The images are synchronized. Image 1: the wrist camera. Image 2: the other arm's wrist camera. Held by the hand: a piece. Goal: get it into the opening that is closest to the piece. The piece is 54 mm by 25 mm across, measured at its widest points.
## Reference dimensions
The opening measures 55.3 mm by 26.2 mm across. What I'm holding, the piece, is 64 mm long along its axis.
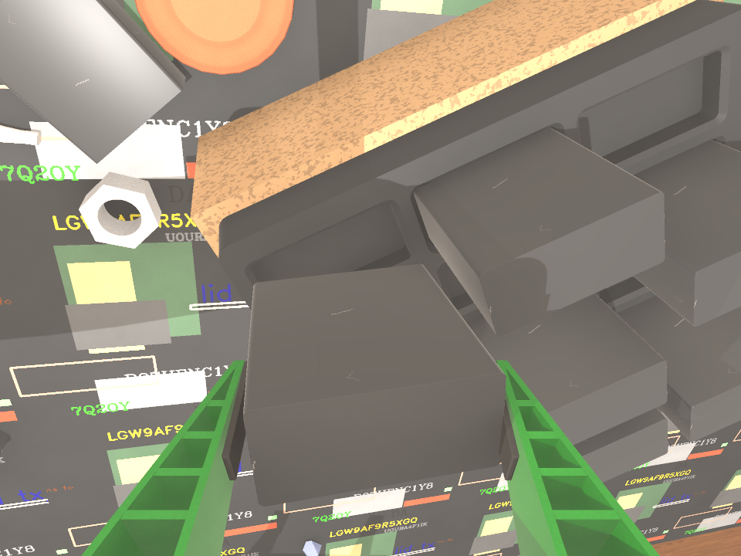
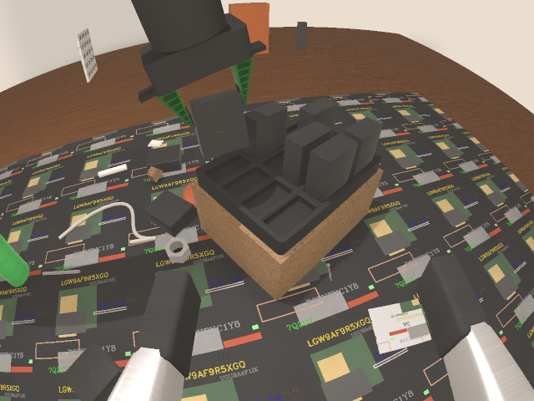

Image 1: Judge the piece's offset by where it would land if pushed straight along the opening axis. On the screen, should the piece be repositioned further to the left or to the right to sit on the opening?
It should be repositioned further to the right.
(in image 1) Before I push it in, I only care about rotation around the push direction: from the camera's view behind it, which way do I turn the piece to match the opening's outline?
Counterclockwise
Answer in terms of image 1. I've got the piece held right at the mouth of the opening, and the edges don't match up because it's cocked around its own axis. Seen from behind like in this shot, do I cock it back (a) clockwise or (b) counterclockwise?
b
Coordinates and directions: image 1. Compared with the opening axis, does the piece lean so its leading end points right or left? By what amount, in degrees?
right, 1°
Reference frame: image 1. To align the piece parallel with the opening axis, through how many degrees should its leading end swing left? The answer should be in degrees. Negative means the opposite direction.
1
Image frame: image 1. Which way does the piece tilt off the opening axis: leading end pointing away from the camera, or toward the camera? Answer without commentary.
away
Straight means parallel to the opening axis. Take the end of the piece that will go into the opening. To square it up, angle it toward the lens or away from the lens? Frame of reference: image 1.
Toward the lens
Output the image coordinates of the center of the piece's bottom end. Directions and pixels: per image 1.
[343, 308]
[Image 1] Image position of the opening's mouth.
[334, 264]
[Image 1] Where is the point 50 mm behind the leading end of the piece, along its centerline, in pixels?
[370, 400]
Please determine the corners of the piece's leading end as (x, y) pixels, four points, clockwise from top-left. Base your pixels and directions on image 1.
[252, 282], [424, 263], [425, 331], [263, 353]
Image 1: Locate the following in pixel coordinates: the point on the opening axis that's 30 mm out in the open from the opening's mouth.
[351, 312]
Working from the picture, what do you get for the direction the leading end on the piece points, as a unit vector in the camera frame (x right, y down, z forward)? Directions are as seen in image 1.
[-0.17, -0.38, 0.91]
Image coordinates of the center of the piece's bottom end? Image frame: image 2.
[224, 148]
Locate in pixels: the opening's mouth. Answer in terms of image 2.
[228, 166]
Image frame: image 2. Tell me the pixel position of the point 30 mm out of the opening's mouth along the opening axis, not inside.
[226, 146]
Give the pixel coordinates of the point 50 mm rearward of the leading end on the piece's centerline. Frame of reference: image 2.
[216, 108]
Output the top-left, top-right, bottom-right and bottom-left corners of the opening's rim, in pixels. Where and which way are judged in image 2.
[203, 171], [238, 152], [251, 161], [216, 181]
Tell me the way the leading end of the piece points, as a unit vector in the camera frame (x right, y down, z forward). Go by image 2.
[0.11, 0.78, 0.61]
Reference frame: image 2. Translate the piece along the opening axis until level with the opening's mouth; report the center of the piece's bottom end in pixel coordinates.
[226, 166]
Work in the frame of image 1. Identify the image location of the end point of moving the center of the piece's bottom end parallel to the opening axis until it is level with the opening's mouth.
[328, 265]
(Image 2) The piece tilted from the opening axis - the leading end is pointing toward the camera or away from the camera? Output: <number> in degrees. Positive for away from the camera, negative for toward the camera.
-10
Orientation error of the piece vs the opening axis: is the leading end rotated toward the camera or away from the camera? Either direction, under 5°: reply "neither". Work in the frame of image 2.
toward
